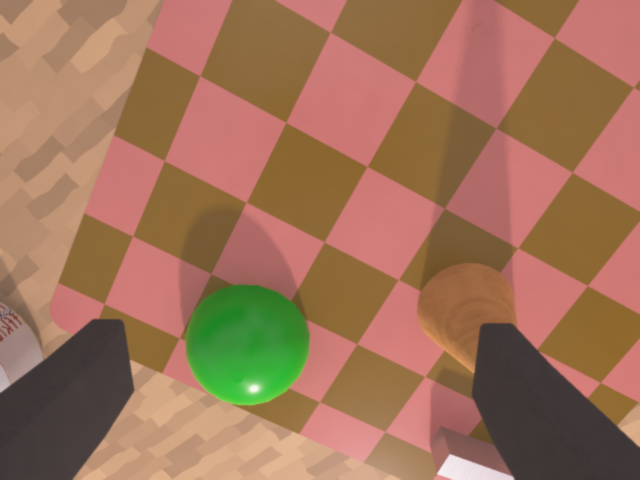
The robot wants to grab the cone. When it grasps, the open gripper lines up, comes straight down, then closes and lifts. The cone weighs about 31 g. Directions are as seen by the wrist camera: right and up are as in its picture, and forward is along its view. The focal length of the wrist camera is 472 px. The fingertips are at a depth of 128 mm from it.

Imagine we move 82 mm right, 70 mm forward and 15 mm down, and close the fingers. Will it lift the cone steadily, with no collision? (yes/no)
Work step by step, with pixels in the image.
Open fingertips: (391, 351) and (617, 354)
Their height above the table: 45 mm
Way in: clear.
The fingers overlap it by 24 mm from their tips.
Width at the pads: 21 mm
Once gripped, the pads press on it about 15° from head-on.
Weight: about 31 g
Center of mass: (477, 327), 0 mm horizontally from the middle of where it's gripped
The pads can hold that.
Answer: yes

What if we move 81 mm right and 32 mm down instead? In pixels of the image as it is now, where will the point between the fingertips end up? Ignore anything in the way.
(599, 479)

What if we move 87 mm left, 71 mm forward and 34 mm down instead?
(100, 396)
